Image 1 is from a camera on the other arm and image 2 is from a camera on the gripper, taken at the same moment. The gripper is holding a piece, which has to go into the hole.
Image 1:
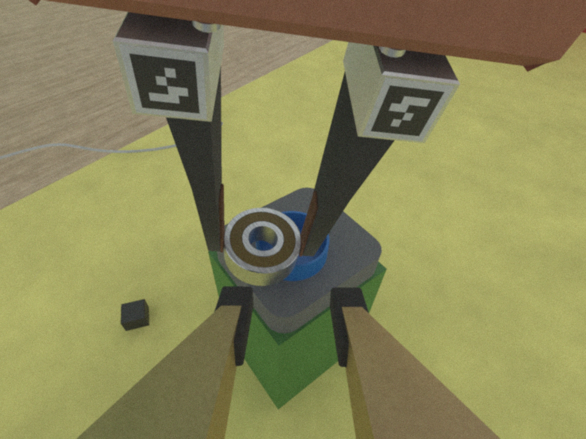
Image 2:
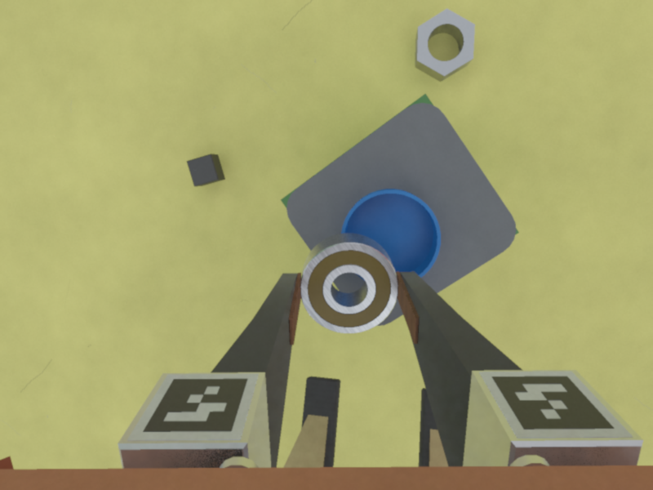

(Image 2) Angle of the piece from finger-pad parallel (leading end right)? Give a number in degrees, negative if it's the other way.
0
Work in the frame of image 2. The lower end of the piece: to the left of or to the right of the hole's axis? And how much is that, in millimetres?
Left, 15.0 mm
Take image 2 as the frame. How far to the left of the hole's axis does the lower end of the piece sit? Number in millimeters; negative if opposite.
+15.0
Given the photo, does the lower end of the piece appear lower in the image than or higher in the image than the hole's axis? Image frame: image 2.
Lower
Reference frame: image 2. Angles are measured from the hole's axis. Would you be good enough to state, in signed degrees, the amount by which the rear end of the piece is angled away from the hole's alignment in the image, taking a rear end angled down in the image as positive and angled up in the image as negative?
+8°
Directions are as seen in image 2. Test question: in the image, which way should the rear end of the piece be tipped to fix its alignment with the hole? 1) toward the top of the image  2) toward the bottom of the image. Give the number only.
1
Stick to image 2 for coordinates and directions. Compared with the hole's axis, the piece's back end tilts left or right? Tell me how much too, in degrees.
Right, 6°
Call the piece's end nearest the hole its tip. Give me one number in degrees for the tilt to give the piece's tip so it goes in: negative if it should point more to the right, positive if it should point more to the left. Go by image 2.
-6°
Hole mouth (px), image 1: x=292, y=237
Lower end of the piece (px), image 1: x=261, y=252
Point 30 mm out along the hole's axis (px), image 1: x=295, y=191
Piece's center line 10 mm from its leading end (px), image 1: x=262, y=240
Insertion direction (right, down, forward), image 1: [-0.03, 0.68, 0.74]
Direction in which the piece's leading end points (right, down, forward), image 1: [-0.14, 0.57, 0.81]
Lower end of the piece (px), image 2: x=347, y=277
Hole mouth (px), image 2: x=390, y=239
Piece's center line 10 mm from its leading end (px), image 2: x=349, y=287
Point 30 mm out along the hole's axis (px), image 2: x=392, y=254
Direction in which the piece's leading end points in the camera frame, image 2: [0.01, -0.29, 0.96]
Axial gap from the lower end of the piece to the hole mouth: 5.0 mm
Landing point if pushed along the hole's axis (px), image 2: x=348, y=273
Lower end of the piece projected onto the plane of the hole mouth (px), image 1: x=261, y=258
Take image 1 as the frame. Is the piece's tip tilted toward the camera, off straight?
No.
